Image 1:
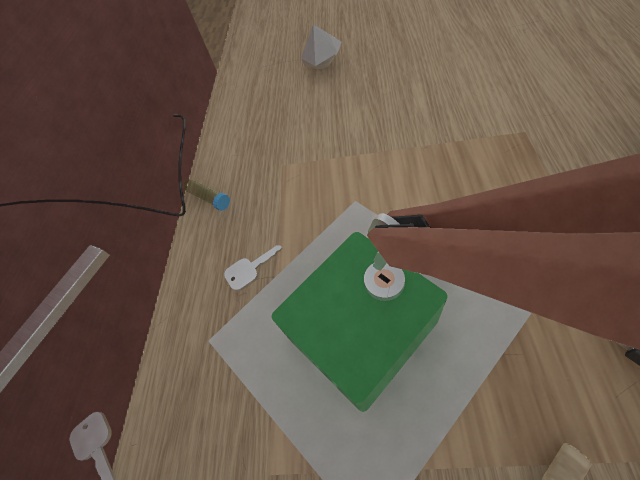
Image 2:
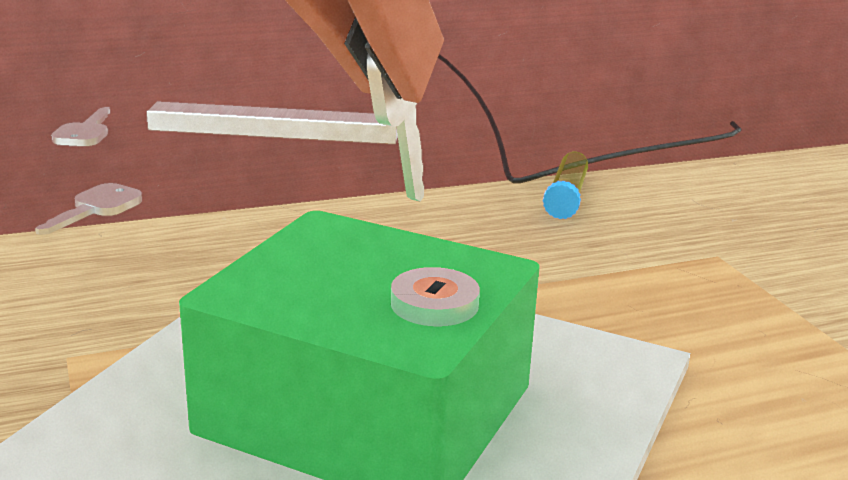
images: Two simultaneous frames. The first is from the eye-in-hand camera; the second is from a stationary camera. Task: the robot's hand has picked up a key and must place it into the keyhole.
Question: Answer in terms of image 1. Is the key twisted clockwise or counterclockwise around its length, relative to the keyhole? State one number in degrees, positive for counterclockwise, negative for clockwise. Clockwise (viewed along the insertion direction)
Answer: 0
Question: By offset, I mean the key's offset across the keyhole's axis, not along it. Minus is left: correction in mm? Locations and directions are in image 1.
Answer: 4.6 mm
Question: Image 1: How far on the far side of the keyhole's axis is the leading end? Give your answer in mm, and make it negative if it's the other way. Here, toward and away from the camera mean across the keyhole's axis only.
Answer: -5.0
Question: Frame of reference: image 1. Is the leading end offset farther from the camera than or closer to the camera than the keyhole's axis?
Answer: Closer
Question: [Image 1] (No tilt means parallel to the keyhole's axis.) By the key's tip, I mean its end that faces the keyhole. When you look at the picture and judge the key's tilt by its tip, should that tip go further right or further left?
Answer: The tip should go further right.
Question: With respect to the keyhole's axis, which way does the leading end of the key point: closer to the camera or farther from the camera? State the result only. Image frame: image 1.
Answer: Farther
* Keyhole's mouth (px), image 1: [384, 278]
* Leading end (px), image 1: [376, 266]
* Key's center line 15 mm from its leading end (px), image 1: [381, 258]
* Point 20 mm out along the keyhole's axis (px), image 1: [384, 263]
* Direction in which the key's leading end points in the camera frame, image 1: [-0.05, 0.34, 0.94]
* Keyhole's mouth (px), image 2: [435, 287]
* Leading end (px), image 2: [417, 198]
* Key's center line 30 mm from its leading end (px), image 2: [405, 109]
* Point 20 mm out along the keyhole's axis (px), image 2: [438, 225]
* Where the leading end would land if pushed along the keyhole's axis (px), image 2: [414, 281]
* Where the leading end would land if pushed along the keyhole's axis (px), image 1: [377, 285]
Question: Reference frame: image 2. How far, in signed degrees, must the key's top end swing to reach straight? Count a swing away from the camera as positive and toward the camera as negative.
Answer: +15°
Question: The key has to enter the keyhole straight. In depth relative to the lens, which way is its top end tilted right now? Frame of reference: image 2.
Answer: Toward the lens
